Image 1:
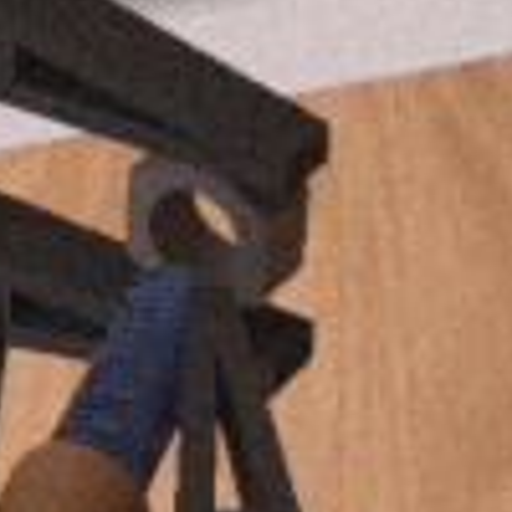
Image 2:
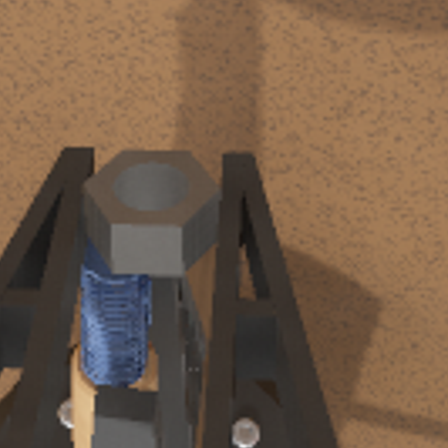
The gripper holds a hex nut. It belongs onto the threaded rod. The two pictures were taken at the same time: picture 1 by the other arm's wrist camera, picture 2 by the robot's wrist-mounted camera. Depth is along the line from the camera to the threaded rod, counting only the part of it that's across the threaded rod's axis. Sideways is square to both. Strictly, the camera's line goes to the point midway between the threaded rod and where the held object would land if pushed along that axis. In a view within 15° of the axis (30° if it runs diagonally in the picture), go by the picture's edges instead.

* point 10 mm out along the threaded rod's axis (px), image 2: [117, 196]
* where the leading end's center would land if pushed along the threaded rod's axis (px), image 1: [179, 262]
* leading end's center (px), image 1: [192, 237]
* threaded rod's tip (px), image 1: [179, 305]
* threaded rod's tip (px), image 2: [116, 251]
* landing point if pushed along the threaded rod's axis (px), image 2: [152, 255]
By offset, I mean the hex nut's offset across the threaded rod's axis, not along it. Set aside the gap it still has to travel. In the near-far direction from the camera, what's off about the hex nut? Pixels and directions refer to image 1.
It's too near the camera.
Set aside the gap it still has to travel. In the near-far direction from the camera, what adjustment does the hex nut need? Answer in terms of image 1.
Move it farther from the camera.
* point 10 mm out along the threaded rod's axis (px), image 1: [216, 231]
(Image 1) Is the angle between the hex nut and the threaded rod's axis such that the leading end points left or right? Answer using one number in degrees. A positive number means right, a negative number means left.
-15
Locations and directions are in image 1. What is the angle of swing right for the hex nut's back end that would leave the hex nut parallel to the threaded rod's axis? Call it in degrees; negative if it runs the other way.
-15
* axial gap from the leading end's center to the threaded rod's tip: 3.4 mm
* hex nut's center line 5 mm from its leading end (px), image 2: [151, 199]
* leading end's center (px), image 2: [152, 236]
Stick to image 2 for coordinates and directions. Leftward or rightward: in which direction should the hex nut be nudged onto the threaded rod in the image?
Leftward
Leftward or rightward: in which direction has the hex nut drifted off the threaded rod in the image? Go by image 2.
Rightward
